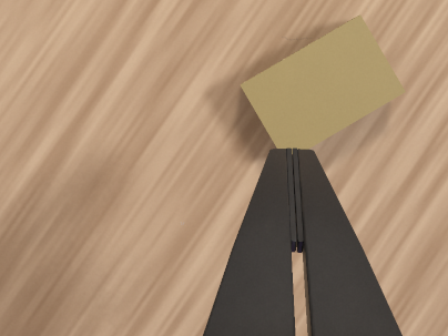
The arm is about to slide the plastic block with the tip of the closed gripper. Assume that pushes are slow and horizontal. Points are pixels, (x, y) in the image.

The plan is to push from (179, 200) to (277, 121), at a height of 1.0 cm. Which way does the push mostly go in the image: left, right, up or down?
right

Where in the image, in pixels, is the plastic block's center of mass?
(319, 87)

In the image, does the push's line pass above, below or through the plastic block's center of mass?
Through it

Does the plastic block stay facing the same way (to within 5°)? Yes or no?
Yes
